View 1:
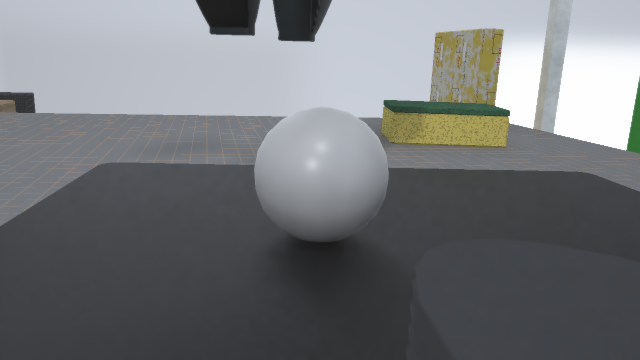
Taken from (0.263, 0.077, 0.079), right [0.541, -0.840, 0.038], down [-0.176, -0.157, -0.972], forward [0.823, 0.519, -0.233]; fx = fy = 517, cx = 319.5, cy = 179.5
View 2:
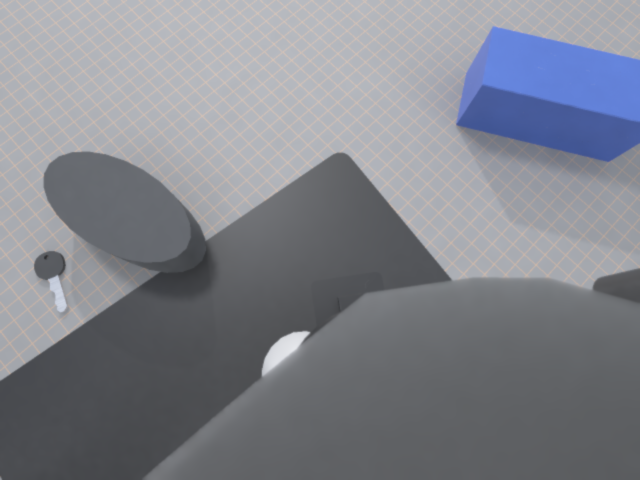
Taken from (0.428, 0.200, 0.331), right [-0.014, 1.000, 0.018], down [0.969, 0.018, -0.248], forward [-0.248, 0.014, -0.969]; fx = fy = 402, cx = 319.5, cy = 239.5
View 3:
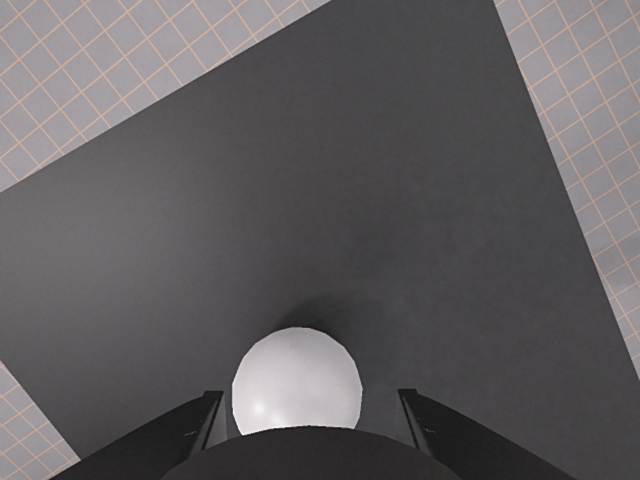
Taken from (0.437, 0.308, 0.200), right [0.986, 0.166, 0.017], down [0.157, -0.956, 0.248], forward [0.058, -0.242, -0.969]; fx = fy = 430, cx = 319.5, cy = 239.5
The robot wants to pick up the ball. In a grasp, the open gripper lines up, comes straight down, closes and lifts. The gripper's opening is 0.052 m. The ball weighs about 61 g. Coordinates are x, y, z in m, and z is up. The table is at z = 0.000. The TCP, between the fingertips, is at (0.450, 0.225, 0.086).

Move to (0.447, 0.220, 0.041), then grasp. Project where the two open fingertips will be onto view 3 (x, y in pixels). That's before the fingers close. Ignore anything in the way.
(238, 353) and (366, 352)

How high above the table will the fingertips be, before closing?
0.041 m

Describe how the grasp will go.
It slips out as the fingers close.
